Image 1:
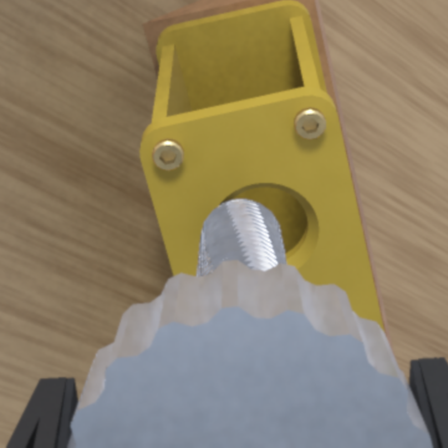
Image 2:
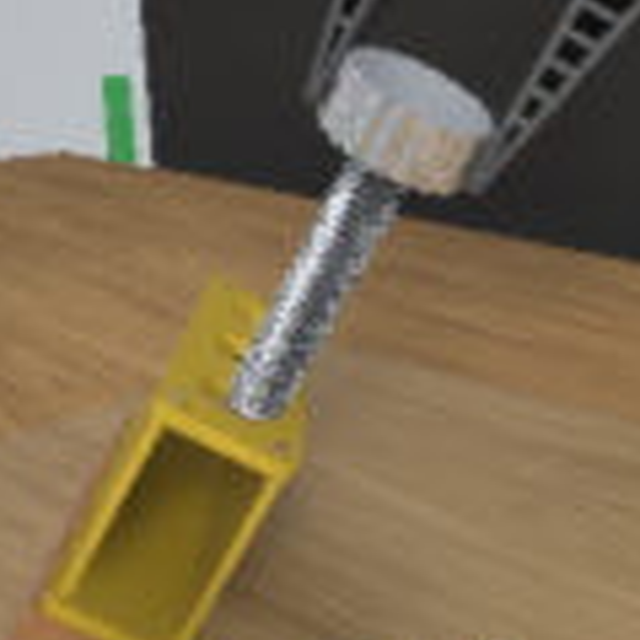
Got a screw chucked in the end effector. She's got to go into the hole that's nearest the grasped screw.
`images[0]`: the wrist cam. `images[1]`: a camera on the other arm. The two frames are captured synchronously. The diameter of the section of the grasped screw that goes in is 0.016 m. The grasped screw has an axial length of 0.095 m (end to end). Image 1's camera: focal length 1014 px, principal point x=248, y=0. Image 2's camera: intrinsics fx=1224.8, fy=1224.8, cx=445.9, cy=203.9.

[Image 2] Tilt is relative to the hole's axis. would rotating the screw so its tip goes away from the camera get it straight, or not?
no
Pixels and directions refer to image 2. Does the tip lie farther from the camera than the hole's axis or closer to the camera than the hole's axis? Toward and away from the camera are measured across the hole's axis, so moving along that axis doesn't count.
Closer
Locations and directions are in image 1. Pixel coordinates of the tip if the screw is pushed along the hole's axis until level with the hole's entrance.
x=240, y=232
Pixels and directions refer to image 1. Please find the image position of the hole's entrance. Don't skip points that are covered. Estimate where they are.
x=264, y=232
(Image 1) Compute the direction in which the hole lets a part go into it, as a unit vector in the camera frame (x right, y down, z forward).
[-0.03, -0.30, 0.95]
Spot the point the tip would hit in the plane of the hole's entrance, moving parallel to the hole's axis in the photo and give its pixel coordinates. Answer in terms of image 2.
x=251, y=409
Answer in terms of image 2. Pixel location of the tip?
x=255, y=402
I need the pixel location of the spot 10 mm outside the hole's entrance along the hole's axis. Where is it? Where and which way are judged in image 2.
x=254, y=366
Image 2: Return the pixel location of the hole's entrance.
x=235, y=399
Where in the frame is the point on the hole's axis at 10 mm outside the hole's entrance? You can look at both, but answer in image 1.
x=266, y=259
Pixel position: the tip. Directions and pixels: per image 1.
x=240, y=237
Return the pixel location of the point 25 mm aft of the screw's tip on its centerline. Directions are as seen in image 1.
x=241, y=277
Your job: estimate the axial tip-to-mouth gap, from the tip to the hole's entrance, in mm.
2.1
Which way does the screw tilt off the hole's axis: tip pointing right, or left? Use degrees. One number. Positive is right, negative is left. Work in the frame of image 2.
1.2
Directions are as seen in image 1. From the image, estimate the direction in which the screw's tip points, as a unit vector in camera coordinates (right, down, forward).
[-0.02, -0.04, 1.00]
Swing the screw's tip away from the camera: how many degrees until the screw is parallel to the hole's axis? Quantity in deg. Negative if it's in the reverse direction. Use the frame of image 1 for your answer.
-15.4
